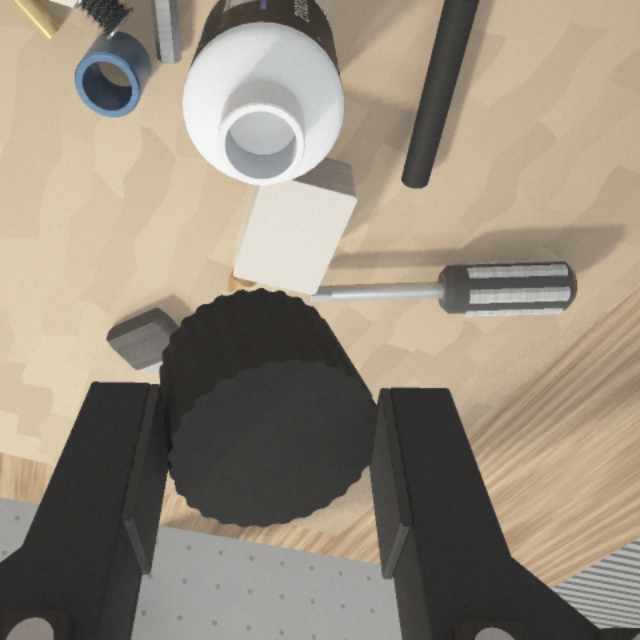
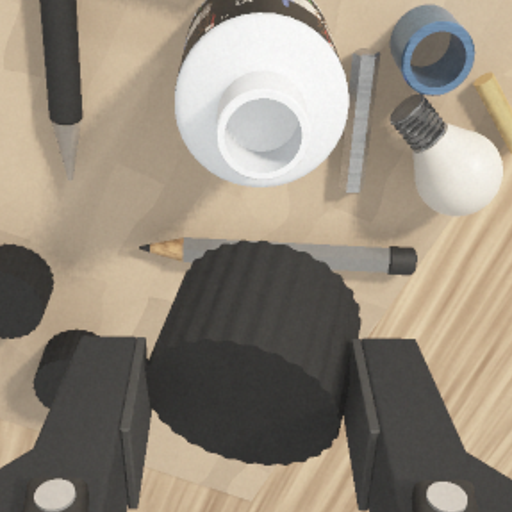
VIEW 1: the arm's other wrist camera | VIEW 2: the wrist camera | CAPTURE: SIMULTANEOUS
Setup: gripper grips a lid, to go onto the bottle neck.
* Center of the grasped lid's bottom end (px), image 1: (250, 368)
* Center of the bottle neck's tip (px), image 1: (261, 146)
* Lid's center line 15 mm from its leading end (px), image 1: (269, 424)
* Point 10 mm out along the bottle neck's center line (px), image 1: (259, 164)
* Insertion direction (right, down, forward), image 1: [0.02, -0.69, 0.73]
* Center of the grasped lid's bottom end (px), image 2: (269, 309)
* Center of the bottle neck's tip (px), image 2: (263, 136)
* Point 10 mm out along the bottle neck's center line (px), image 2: (264, 151)
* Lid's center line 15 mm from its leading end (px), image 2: (248, 378)
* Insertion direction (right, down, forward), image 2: [0.00, -0.58, 0.82]
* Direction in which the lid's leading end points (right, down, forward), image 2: [0.24, -0.73, 0.64]
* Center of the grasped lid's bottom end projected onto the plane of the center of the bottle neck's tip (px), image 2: (260, 133)
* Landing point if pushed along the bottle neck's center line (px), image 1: (263, 149)
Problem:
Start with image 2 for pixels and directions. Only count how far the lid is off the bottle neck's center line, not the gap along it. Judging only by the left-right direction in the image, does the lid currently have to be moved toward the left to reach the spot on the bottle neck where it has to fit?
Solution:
No
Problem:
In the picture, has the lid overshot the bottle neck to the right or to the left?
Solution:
It has overshot to the left.
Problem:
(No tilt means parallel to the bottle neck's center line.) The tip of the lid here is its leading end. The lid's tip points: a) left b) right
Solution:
b
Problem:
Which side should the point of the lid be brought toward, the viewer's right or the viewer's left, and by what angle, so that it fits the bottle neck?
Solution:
The viewer's left, 15°
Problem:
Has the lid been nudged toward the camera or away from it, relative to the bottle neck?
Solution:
Toward it
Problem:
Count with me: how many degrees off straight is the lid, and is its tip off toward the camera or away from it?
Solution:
12 degrees, toward the camera.
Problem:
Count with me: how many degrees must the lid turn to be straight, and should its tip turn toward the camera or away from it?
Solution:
12 degrees, away from the camera.
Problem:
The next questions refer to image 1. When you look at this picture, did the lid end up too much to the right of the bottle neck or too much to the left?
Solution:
right
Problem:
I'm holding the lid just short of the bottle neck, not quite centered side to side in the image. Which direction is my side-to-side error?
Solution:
Rightward.
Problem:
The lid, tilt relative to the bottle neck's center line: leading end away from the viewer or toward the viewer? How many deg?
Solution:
Away, 14°
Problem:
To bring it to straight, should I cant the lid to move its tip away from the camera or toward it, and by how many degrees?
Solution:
Tip toward the camera, 14°
